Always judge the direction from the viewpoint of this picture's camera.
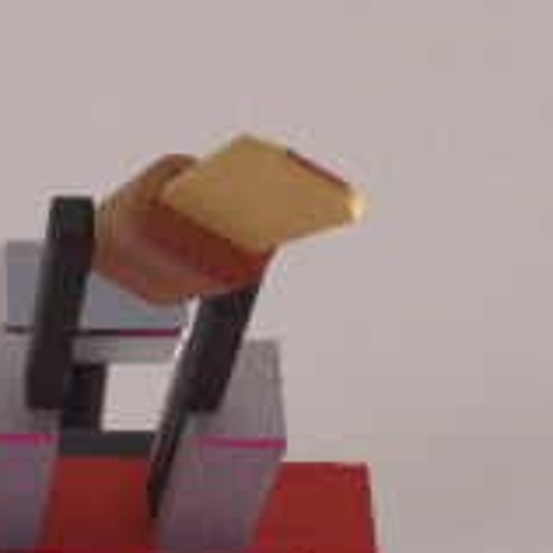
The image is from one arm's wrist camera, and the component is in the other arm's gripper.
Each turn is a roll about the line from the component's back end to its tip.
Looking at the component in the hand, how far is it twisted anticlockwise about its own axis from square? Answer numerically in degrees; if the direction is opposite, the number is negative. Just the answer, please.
-29
